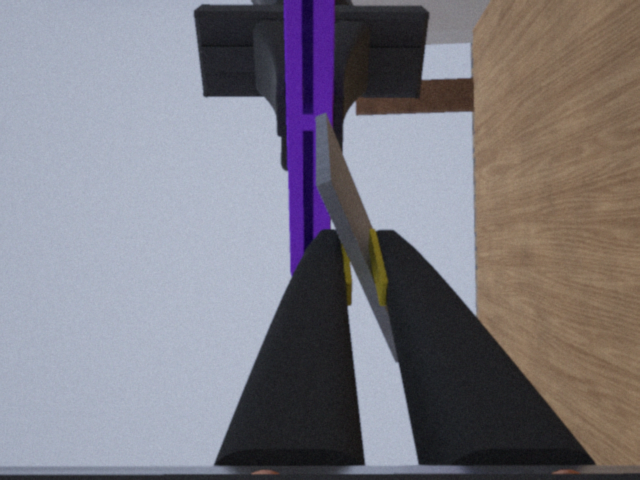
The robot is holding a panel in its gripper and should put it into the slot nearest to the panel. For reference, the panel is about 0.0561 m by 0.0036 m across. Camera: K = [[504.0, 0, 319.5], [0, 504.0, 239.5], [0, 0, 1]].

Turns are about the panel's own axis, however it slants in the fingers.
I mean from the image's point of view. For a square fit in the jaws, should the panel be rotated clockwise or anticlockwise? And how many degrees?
23 degrees clockwise
